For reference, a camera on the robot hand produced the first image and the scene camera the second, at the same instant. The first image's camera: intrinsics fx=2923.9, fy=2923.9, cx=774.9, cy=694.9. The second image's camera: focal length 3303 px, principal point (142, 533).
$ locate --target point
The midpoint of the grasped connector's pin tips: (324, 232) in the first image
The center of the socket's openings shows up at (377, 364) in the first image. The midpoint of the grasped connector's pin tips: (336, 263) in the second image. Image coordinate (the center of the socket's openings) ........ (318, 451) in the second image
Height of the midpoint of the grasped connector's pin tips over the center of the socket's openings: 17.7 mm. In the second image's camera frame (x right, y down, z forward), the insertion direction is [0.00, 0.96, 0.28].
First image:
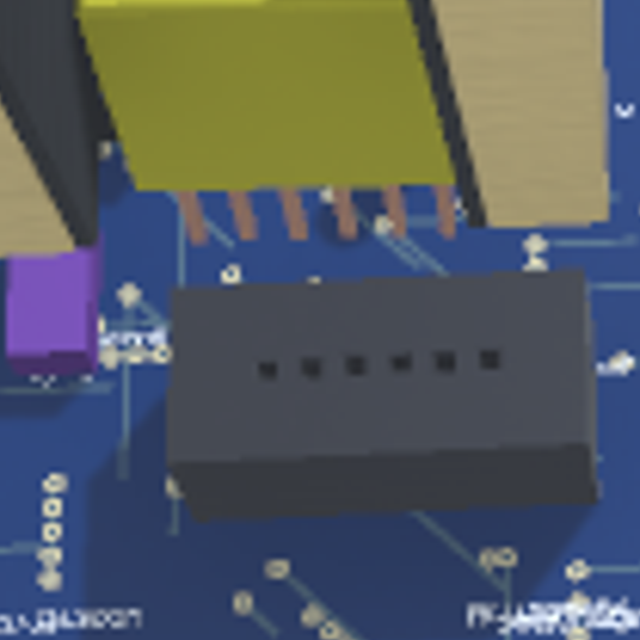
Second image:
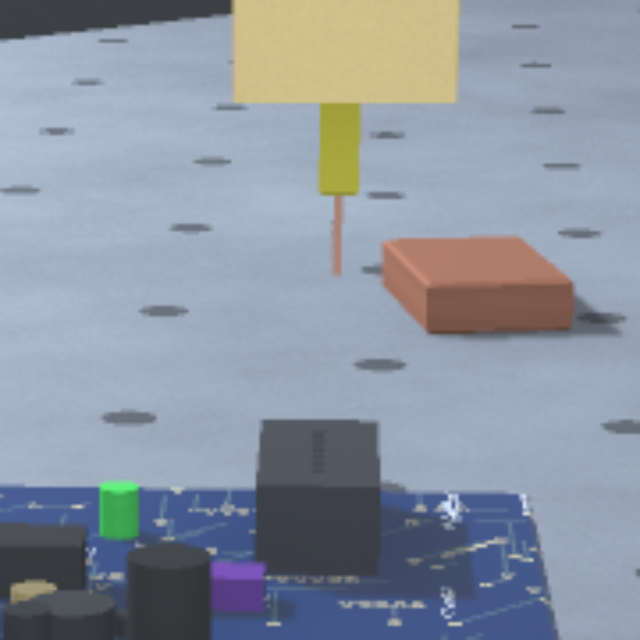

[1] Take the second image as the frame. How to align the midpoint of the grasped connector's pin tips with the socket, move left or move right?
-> Left
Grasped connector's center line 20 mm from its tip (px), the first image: (274, 12)
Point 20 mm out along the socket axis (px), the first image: (321, 186)
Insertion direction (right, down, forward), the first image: [0.01, 0.34, 0.94]
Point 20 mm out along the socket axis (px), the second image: (322, 238)
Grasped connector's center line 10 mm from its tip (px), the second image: (339, 153)
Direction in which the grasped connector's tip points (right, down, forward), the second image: [-0.01, 0.97, 0.24]
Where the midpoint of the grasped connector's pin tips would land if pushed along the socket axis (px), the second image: (333, 452)
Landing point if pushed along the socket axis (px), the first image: (373, 386)
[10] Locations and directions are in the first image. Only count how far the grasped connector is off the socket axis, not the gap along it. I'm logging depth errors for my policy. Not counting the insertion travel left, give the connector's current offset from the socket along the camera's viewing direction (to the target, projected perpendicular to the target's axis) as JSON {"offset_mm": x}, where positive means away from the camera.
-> {"offset_mm": -1}
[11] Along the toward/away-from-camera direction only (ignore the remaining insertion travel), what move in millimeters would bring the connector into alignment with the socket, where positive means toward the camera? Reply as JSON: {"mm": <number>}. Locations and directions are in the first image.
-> {"mm": -1}
